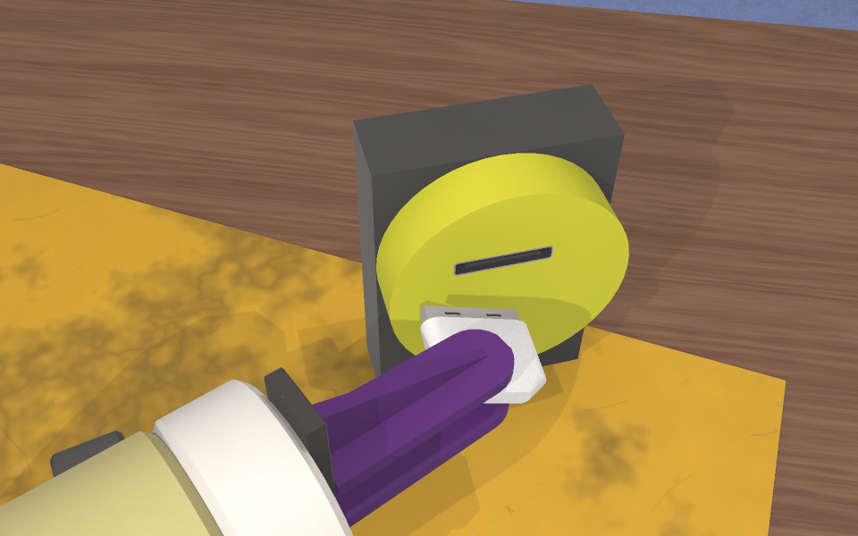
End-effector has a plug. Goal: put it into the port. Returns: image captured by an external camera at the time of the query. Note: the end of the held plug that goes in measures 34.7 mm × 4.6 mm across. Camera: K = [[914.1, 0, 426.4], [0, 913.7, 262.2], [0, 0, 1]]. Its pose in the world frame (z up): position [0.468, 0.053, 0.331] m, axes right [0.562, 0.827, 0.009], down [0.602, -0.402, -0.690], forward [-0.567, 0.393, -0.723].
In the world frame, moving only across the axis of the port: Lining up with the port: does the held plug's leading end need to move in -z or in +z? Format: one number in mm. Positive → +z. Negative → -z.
8.5

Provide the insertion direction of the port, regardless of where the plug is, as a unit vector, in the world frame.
[-0.94, 0.33, 0.00]

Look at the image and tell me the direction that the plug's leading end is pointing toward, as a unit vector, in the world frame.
[-0.93, 0.38, 0.00]

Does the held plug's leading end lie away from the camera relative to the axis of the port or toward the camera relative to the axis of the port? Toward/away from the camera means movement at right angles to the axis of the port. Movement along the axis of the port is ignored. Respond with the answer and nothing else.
away

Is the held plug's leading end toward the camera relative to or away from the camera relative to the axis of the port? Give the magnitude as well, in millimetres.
3.1 mm away

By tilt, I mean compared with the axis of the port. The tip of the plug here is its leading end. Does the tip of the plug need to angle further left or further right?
Further left

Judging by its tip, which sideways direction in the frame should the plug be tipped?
Left

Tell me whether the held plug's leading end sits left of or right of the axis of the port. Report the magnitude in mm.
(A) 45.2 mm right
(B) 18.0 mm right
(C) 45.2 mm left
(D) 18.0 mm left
D

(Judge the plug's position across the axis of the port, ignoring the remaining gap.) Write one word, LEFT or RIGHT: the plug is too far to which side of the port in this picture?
LEFT

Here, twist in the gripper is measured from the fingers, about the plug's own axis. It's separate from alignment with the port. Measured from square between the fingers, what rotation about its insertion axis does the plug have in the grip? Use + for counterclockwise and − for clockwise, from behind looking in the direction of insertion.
-17°

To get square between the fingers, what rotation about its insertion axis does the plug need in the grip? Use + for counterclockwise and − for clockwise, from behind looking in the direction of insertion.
17°

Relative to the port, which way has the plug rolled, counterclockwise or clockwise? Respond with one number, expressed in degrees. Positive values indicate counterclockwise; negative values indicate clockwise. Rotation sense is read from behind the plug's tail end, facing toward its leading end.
-17

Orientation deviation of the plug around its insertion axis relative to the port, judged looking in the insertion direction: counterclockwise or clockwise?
clockwise

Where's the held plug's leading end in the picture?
(468, 311)

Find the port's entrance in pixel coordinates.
(503, 260)

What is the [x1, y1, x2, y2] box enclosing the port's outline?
[454, 246, 552, 275]

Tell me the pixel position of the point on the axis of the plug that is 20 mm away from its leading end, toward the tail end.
(483, 356)

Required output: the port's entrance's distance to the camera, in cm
32.2 cm

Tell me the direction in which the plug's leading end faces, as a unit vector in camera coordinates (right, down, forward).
[-0.21, -0.71, 0.67]

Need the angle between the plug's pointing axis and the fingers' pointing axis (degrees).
65

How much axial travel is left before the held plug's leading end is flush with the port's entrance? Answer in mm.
12.6 mm

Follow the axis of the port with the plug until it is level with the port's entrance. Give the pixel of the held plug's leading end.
(458, 285)

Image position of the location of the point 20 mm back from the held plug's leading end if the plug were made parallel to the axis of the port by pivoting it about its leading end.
(486, 356)
